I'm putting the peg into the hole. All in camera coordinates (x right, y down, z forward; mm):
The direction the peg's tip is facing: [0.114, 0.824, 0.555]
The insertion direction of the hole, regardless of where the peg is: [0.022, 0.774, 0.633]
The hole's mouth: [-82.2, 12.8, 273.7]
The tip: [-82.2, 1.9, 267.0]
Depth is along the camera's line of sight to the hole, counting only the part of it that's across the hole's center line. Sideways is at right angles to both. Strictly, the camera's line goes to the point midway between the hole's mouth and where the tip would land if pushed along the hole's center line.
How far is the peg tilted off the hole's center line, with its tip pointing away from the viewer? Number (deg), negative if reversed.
-7
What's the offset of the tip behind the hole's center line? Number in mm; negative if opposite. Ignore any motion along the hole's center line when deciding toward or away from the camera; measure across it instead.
1.6
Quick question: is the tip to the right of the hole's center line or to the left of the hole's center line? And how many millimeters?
right, 0.9 mm
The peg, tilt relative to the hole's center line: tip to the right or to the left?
right
